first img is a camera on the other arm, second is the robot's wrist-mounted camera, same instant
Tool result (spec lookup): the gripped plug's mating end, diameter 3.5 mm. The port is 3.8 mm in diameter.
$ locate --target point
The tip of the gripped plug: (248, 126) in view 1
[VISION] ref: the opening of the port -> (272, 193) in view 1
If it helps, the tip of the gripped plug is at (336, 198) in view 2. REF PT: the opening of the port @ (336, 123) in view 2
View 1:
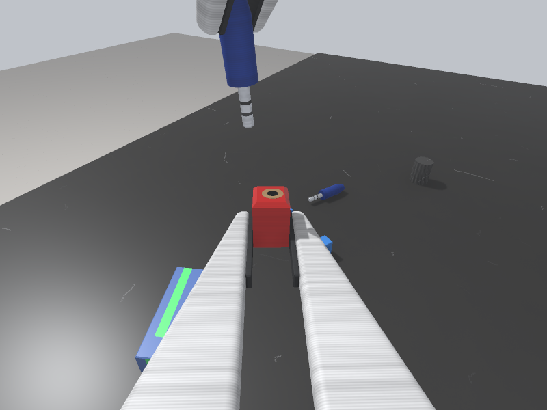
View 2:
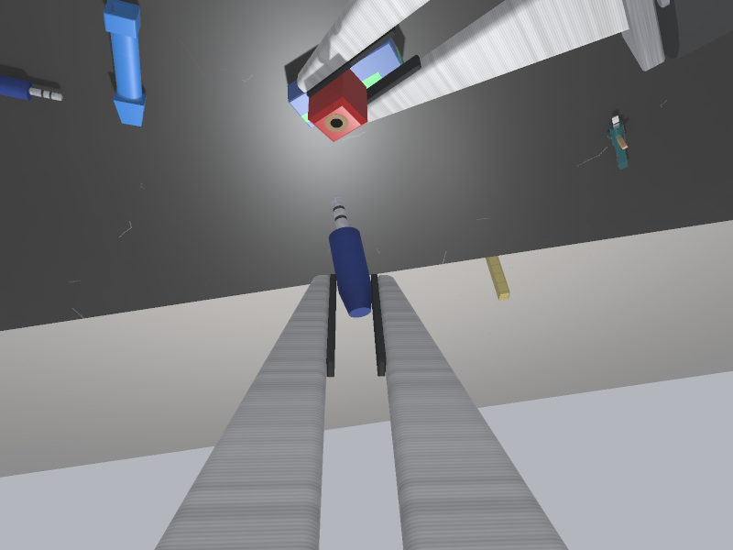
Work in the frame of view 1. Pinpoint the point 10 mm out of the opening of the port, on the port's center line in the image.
(272, 165)
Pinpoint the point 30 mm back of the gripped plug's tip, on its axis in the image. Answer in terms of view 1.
(234, 21)
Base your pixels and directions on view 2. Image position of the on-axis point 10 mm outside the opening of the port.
(336, 147)
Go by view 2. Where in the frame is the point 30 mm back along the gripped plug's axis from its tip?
(354, 284)
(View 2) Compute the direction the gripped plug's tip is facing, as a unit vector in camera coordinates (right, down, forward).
[-0.19, -0.86, 0.47]
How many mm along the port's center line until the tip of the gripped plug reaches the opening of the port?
20.9 mm
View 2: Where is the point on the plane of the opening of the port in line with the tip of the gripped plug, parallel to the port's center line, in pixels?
(337, 146)
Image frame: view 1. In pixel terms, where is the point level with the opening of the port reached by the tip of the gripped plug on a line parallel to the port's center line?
(250, 185)
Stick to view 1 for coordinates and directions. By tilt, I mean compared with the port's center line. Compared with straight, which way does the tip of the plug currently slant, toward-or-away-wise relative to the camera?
Away from the camera
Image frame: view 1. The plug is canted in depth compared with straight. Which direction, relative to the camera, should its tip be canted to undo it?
Toward the camera
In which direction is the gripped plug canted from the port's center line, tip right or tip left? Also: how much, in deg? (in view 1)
right, 5 degrees
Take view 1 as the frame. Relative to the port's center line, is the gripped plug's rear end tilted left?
yes
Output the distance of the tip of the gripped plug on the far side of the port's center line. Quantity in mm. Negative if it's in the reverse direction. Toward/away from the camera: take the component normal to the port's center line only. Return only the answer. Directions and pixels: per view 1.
6.3
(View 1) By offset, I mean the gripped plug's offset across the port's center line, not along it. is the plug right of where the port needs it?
no
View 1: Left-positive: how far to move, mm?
-7.6 mm
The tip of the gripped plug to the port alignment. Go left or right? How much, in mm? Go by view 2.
left, 0.2 mm
